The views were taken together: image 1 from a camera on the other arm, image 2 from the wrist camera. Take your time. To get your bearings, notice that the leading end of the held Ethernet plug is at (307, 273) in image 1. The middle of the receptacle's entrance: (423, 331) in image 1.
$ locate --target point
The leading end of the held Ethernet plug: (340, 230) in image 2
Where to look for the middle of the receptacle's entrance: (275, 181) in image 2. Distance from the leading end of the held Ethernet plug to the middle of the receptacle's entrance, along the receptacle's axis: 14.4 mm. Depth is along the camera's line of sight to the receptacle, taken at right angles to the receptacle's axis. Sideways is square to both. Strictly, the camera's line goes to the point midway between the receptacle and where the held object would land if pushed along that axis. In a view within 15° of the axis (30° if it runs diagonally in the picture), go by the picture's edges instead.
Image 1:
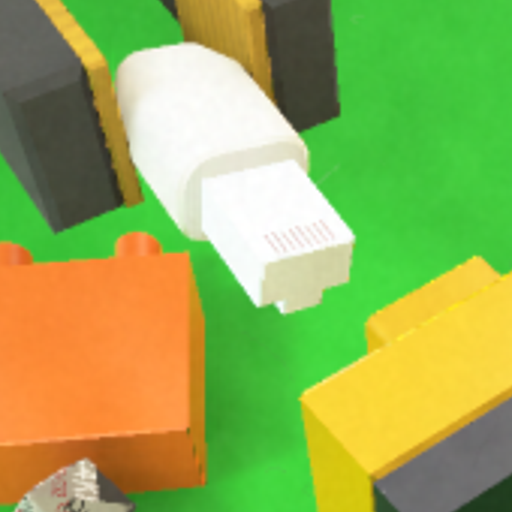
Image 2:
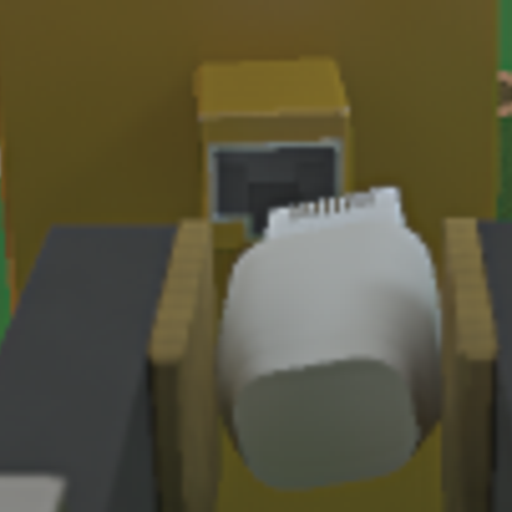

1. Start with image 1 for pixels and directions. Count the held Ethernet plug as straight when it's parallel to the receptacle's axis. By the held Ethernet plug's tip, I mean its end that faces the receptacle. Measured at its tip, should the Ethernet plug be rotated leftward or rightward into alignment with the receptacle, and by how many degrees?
Rightward, 6°
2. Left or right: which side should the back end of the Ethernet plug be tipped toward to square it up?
Left
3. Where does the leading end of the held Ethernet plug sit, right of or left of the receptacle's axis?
Left
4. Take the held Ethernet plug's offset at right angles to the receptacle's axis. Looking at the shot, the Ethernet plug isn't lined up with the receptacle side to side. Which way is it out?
Left
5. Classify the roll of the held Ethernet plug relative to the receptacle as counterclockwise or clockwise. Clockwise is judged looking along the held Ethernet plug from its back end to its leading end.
Counterclockwise
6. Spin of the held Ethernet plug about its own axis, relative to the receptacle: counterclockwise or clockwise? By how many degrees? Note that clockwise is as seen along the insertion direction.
Counterclockwise, 11°
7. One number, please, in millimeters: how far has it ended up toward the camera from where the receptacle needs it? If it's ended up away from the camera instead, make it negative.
+2.6 mm
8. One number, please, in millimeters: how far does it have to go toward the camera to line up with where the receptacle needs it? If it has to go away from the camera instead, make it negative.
-2.6 mm
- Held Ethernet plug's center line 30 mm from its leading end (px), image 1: (190, 118)
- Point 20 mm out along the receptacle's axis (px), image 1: (318, 226)
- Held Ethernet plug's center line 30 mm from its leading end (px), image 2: (329, 377)
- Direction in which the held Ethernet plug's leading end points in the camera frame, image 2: [0.11, -0.29, 0.95]
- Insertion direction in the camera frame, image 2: [0.01, -0.29, 0.96]
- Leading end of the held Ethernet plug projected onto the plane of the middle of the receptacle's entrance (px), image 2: (328, 176)
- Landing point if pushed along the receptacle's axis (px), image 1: (384, 352)
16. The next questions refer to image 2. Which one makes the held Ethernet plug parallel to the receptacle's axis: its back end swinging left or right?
Right
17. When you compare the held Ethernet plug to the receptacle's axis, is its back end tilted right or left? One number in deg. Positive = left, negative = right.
+6
